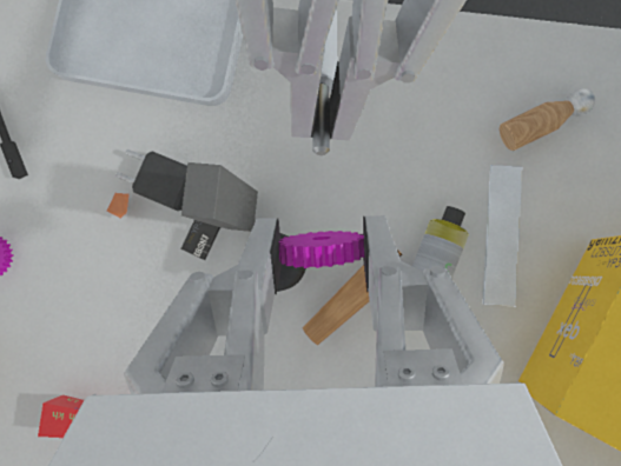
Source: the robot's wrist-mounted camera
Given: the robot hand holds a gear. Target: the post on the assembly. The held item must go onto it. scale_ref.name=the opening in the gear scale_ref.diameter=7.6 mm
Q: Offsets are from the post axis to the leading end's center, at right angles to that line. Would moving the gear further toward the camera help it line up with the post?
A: Yes
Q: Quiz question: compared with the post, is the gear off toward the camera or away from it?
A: Away from it
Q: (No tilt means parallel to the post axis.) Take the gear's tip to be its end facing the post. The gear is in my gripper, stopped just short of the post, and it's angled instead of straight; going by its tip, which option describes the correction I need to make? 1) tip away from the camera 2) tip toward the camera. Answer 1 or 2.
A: 1
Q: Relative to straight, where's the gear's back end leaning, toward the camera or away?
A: It's leaning away from the camera.
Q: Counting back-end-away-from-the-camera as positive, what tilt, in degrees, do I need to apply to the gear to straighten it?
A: -26 degrees
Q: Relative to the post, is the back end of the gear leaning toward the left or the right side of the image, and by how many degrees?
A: Toward the right side, 4 degrees
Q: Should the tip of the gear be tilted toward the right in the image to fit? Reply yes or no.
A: yes
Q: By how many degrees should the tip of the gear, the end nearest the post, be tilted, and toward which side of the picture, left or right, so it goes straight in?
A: 4° to the right
